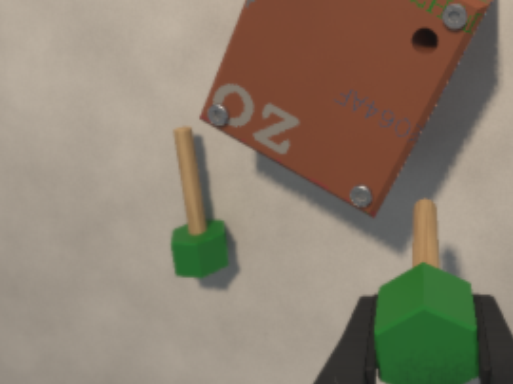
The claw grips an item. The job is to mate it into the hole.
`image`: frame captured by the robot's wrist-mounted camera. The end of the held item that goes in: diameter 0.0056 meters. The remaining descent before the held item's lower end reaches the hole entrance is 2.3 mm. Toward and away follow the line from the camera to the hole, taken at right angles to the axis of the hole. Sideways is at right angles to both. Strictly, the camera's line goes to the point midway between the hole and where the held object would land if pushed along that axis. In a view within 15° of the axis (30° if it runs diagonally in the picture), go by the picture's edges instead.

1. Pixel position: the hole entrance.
(424, 41)

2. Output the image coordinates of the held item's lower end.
(425, 209)

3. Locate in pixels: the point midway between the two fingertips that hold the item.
(426, 304)

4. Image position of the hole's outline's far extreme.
(418, 52)

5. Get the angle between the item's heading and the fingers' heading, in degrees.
0

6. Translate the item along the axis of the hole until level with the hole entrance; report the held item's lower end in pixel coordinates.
(426, 205)

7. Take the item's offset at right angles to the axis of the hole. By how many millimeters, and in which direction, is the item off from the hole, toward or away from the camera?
36 mm away from the camera

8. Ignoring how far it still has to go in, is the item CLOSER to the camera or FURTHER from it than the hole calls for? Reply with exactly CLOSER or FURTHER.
FURTHER

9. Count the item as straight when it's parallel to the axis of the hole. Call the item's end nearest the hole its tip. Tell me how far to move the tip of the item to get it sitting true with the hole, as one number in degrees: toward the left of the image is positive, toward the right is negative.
-11°

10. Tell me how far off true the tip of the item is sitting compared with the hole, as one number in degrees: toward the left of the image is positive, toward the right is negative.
11°
